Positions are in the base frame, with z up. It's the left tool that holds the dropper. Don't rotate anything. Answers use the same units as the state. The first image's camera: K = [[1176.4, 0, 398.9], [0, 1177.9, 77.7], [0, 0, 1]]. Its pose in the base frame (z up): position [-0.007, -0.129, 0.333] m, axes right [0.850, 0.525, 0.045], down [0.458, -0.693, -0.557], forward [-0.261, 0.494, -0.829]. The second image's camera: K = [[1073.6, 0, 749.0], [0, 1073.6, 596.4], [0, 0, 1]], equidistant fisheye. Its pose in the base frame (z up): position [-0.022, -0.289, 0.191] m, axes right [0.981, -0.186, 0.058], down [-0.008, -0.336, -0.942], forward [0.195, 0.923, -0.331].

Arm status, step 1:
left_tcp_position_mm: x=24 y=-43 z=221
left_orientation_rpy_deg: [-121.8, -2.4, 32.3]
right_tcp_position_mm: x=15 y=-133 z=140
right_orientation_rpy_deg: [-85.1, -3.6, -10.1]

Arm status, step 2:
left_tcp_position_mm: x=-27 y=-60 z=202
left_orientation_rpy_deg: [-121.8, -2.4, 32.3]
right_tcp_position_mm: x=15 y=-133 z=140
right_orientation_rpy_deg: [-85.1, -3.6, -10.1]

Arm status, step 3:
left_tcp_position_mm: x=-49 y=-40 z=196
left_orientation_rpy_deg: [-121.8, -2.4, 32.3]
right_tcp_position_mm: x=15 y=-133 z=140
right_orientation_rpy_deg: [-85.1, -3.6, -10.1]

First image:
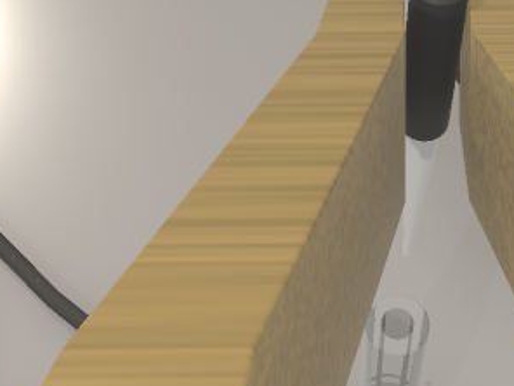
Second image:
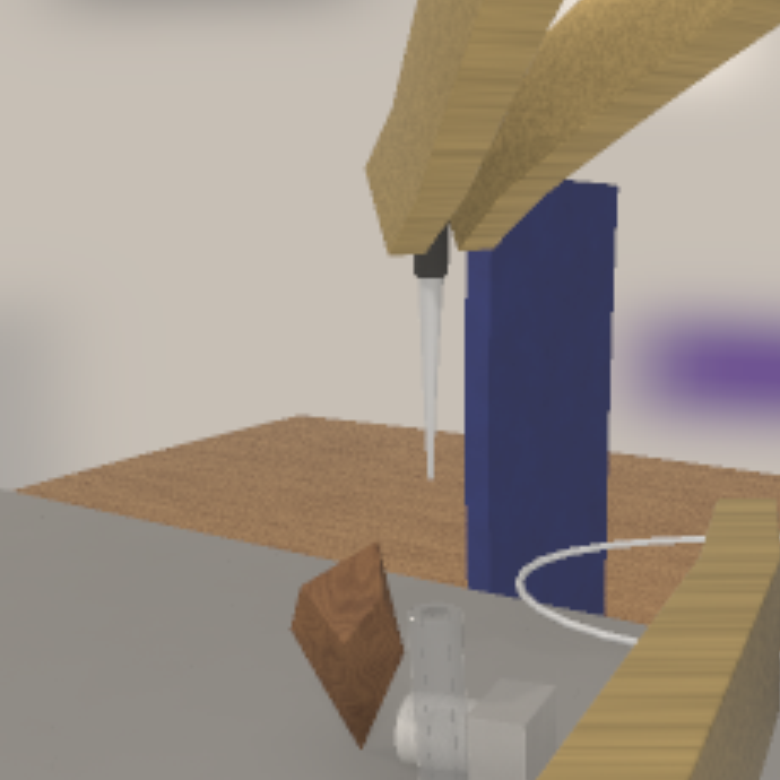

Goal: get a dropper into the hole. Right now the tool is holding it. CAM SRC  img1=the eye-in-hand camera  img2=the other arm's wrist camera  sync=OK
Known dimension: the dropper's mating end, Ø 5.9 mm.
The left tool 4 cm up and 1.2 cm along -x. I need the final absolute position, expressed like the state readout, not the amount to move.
x=-61 y=-40 z=236
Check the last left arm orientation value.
[-121.8, -2.4, 32.3]
